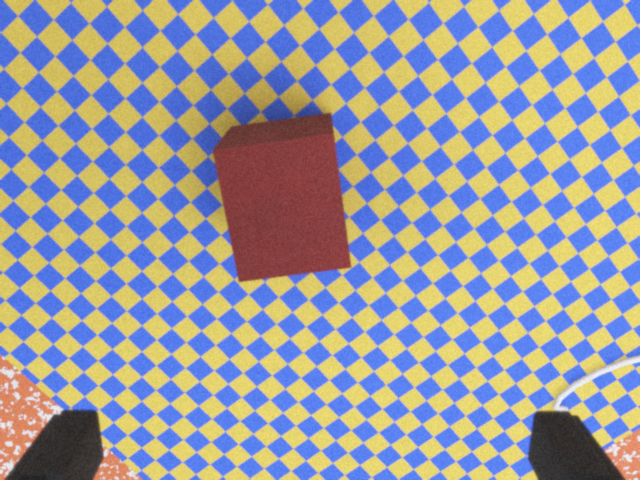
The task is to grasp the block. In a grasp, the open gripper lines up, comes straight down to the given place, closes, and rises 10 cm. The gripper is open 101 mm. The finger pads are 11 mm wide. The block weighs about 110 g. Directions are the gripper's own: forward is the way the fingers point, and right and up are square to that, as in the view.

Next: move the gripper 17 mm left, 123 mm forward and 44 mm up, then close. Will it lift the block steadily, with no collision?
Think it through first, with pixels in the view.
Open fingertips: [146, 145] and [400, 146]
Their height above the table: 32 mm
Way in: clear.
The fingers overlap it by 19 mm from their tips.
Width at the pads: 46 mm
Once gripped, the pads press on it about 5° from head-on.
Weight: about 110 g
Center of mass: [287, 192], 23 mm horizontally from the middle of where it's gripped
The pads can hold that.
Answer: Yes
